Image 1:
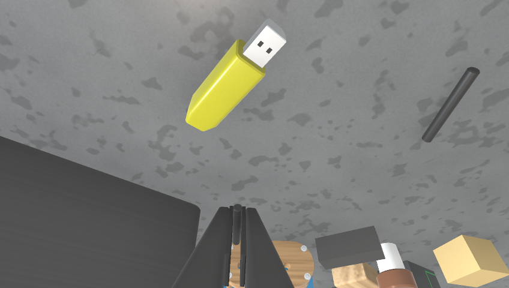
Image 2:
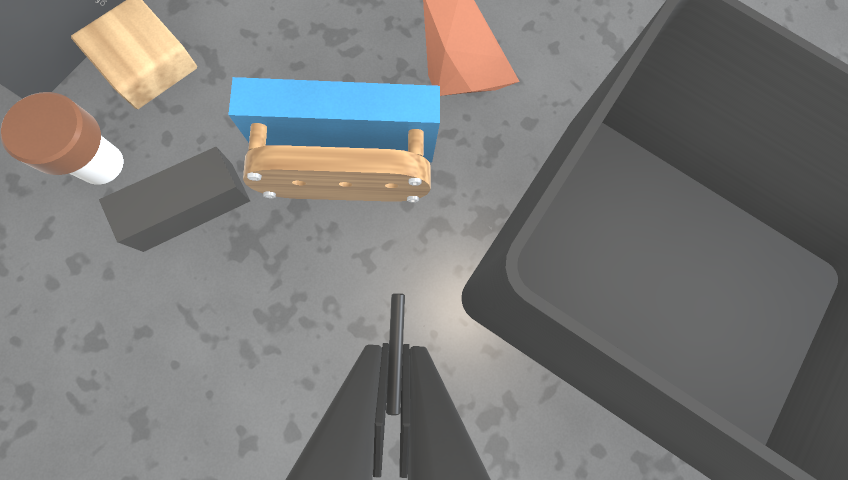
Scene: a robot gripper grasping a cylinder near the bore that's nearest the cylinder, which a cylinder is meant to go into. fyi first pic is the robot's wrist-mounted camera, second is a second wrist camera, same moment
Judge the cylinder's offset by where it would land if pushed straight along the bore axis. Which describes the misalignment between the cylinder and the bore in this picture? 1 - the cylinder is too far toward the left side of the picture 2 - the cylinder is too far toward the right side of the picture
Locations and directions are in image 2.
2
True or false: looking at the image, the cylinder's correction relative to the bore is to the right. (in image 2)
False
